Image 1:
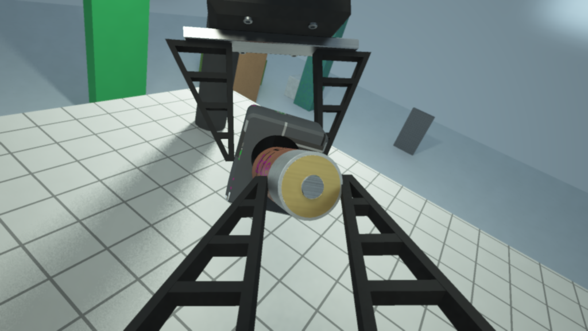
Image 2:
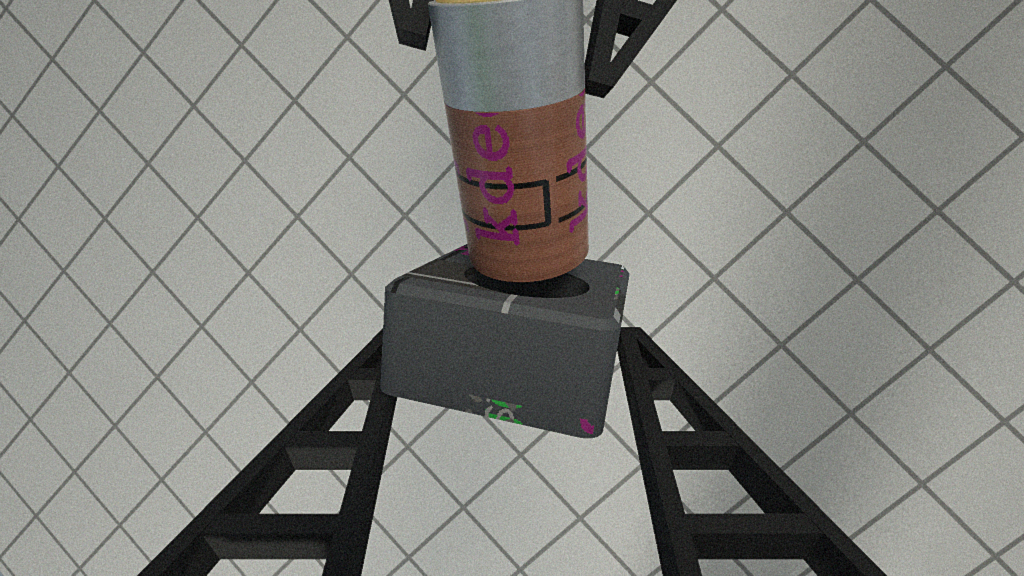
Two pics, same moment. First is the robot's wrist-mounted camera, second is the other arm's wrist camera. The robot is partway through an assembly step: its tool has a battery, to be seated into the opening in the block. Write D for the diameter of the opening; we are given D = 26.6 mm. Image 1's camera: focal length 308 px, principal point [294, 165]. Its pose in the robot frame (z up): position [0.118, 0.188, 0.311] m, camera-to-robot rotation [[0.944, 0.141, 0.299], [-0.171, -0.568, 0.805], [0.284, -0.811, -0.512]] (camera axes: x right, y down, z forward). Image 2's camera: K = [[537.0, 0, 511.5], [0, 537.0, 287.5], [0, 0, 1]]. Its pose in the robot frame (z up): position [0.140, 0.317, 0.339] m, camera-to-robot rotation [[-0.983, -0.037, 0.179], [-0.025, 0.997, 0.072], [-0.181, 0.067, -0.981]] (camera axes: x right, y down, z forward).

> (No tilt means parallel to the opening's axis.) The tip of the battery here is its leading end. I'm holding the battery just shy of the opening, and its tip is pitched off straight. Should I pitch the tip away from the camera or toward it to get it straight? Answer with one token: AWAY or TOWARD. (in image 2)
TOWARD
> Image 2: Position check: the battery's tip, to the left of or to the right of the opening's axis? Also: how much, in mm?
0.3 mm left
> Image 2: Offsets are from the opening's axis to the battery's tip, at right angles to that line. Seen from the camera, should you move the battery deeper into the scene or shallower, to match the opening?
Shallower
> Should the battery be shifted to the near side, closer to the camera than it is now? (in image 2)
Yes
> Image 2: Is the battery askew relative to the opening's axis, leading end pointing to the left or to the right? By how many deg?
10° right
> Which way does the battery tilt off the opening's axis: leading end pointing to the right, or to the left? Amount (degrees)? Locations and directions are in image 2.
10° right
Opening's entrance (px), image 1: [276, 159]
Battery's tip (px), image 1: [276, 171]
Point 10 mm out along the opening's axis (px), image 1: [277, 166]
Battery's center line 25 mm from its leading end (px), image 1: [291, 177]
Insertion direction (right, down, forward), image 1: [-0.11, -0.40, 0.91]
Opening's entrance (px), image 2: [526, 279]
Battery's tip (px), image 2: [528, 251]
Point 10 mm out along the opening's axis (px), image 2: [532, 232]
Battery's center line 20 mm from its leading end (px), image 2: [520, 163]
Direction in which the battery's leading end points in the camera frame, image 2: [0.10, 0.83, 0.55]
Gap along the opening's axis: 5.0 mm
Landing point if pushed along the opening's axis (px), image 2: [526, 273]
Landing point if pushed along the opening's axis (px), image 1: [275, 167]
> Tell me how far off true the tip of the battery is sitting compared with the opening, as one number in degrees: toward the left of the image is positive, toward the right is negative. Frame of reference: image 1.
14°
